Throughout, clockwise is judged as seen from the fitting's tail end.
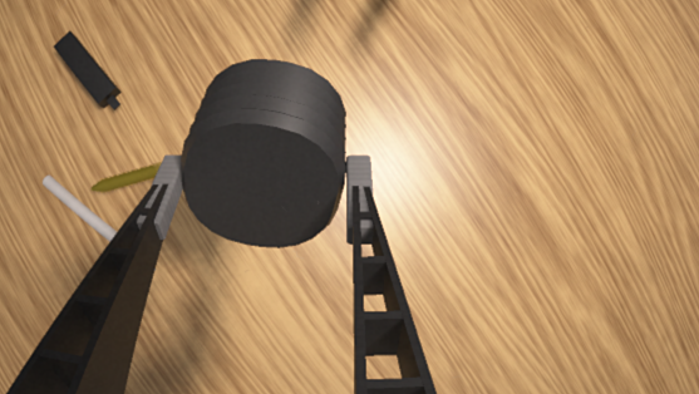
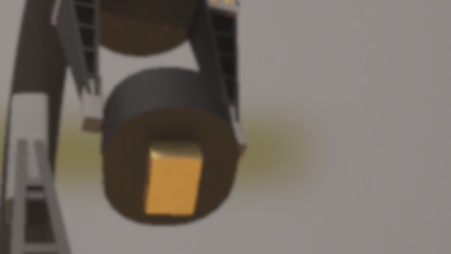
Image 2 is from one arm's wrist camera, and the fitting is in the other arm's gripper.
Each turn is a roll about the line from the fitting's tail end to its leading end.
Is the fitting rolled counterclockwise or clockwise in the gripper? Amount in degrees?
Clockwise, 12°
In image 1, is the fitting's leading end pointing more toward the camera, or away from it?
Away
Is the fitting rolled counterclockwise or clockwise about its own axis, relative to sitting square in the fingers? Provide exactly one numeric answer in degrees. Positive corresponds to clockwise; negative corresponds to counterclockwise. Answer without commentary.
+12
